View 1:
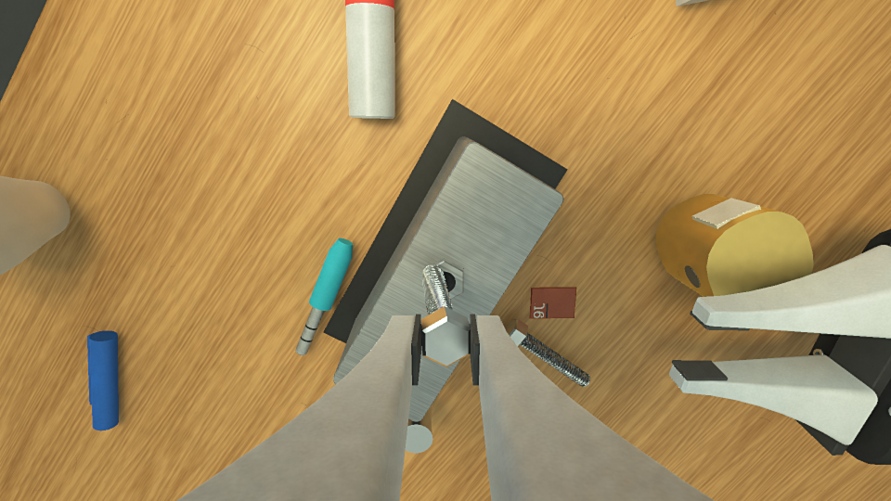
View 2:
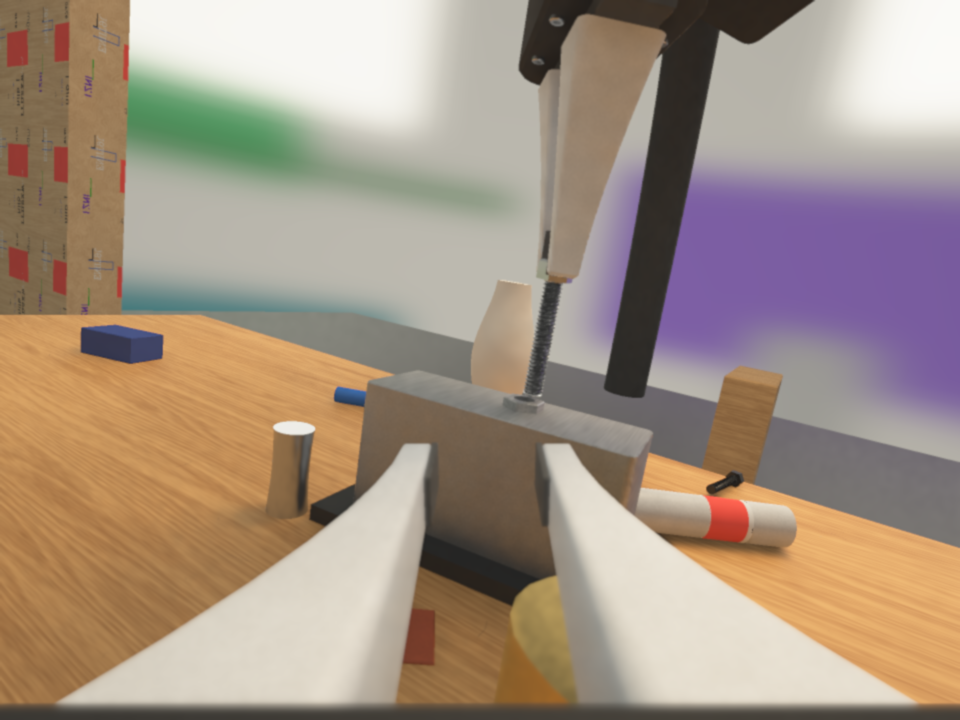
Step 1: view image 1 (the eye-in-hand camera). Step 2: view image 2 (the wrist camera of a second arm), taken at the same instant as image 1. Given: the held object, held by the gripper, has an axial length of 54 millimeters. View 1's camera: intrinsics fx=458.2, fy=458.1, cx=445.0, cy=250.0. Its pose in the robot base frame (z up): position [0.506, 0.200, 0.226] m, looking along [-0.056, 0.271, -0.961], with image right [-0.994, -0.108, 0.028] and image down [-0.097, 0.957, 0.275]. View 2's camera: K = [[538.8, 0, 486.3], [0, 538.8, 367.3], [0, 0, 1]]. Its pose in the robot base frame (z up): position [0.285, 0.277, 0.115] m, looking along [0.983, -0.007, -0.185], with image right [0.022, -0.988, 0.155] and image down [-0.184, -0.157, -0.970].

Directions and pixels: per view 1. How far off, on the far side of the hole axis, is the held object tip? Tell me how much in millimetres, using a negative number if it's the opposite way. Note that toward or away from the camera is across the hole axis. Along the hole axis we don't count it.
-3.9
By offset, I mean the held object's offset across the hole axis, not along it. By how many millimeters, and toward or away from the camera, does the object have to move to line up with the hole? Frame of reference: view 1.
3.9 mm away from the camera.
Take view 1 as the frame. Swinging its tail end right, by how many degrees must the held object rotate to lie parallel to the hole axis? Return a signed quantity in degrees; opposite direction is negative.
-4
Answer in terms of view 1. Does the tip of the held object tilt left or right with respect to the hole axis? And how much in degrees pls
Left, 4 degrees
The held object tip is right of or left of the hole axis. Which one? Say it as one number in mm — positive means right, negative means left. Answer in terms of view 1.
-4.3
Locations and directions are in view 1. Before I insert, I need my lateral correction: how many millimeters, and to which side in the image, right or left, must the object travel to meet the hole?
4.3 mm, right
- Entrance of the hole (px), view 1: (444, 282)
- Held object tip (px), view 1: (432, 274)
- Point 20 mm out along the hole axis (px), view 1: (445, 303)
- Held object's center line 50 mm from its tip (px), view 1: (445, 336)
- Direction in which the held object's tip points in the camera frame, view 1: [-0.10, -0.28, 0.96]
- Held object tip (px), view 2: (532, 394)
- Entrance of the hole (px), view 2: (524, 398)
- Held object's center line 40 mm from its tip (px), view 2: (550, 297)
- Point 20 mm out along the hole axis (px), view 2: (532, 350)
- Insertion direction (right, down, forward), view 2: [-0.16, 0.97, 0.19]
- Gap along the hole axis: 1.4 mm
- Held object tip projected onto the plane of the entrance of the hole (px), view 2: (531, 397)
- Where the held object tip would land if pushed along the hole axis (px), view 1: (432, 272)
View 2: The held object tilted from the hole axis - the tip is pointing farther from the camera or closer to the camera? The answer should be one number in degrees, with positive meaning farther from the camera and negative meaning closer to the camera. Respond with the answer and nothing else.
4
